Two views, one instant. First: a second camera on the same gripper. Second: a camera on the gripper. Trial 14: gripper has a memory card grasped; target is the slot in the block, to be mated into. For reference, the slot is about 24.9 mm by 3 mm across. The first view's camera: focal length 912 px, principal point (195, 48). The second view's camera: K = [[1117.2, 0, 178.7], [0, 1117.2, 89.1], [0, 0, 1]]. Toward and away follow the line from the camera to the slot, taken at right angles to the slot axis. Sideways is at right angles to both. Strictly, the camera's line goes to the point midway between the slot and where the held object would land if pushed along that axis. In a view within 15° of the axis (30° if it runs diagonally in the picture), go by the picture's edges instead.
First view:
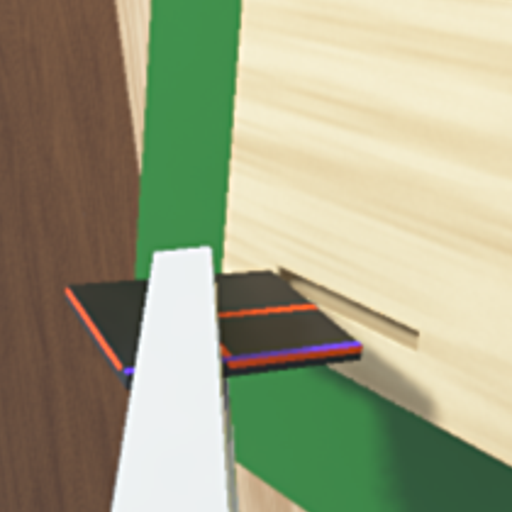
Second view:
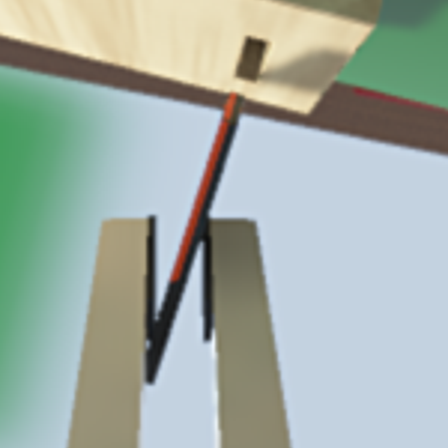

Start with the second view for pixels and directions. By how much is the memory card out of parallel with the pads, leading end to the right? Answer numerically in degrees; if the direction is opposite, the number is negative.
17

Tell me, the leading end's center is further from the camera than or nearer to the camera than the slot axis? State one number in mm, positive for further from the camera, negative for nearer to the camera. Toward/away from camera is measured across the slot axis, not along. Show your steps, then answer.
The second view: leading end at (233, 106), slot at (252, 62)
The first view: leading end at (313, 311), slot at (342, 307)
Let g be the gap along the axis, d the offset away from the second view's camera, and s the offset to the right in the second view
s ≈ -0.8 mm
In the second view it looks 5.7 mm out along the axis: 0.98 g + 0.21 d = 5.7
In the first view it looks -1.1 mm across the axis (down is positive): -0.62 d + 0.78 s = -1.1
Solving: g = 5.7 mm, d = 0.8 mm
So: 0.8

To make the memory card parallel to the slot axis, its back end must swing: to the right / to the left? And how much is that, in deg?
right, 4°

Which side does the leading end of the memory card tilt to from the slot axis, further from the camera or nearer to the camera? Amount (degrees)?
nearer, 19°

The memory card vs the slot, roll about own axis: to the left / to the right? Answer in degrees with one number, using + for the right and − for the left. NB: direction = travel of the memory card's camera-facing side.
0
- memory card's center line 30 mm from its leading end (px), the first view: (108, 331)
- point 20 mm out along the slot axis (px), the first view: (245, 349)
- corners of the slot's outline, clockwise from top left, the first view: (278, 266), (418, 332), (415, 353), (276, 284)
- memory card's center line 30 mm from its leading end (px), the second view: (161, 331)
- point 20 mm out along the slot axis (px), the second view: (211, 222)
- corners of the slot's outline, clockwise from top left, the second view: (247, 36), (273, 42), (256, 83), (234, 78)
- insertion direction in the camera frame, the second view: [0.25, -0.95, 0.17]
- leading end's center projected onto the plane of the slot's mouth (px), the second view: (245, 61)
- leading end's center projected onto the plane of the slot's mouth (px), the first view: (339, 300)
